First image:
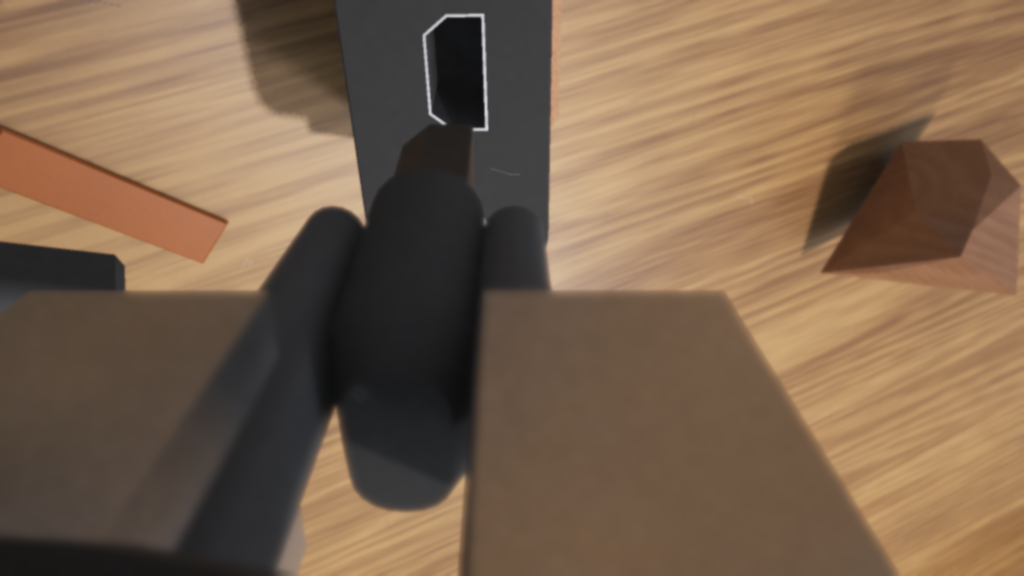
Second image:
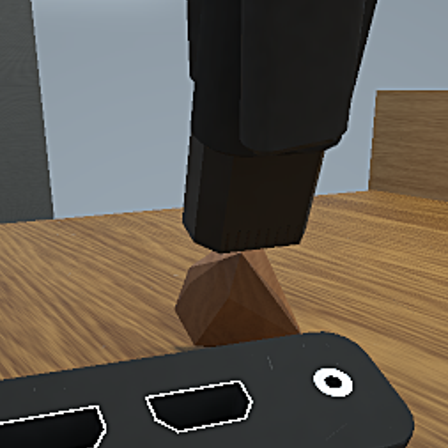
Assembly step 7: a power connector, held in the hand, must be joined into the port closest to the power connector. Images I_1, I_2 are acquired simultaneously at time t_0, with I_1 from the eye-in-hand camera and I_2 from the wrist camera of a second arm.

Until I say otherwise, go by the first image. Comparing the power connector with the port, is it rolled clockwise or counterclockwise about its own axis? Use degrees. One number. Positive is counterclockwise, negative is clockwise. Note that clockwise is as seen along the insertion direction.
-1.1

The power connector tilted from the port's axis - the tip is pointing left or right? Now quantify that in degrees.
0.4° right

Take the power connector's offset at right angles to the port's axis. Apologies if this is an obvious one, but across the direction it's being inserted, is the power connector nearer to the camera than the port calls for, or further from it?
further

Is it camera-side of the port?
No.

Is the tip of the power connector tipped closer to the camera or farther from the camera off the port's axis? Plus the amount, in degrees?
2.0° farther

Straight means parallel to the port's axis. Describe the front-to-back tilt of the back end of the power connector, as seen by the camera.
Leaning toward the camera

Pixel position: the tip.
x=440, y=192

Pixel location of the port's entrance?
x=456, y=75

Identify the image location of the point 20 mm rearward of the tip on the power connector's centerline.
x=428, y=267

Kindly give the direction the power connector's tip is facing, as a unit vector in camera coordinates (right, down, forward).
[0.00, -0.54, 0.84]

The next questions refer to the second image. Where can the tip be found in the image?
x=248, y=233

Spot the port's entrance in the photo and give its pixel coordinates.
x=203, y=406

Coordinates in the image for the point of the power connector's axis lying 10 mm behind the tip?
x=258, y=178

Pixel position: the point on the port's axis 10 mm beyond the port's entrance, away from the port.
x=209, y=372

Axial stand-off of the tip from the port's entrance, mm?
42 mm

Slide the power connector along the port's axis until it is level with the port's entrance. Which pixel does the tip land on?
x=212, y=405

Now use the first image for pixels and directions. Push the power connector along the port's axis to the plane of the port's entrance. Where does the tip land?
x=456, y=86

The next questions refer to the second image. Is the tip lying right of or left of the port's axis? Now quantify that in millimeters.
2 mm right

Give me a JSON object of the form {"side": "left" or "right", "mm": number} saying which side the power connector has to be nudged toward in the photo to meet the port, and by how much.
{"side": "left", "mm": 2}
